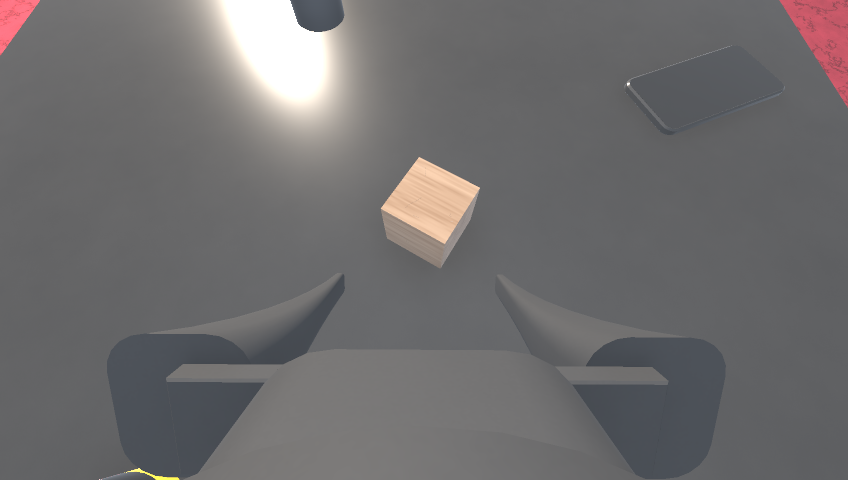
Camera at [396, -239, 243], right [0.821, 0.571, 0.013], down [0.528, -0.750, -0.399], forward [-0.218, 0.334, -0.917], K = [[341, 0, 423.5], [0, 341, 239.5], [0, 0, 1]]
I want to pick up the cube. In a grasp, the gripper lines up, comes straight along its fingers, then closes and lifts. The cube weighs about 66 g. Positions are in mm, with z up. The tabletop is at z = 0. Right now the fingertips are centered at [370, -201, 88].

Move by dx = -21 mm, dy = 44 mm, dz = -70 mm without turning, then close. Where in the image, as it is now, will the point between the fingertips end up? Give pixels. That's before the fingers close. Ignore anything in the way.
[431, 245]

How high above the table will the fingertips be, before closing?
17 mm

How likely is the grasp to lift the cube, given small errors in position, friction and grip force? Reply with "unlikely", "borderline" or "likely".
unlikely
